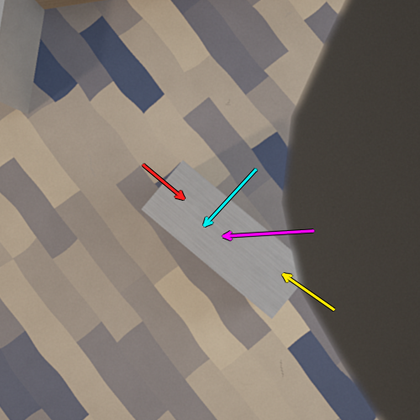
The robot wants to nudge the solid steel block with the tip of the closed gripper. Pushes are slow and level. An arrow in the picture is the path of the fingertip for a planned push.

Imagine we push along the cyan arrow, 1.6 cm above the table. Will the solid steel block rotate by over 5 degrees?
Yes
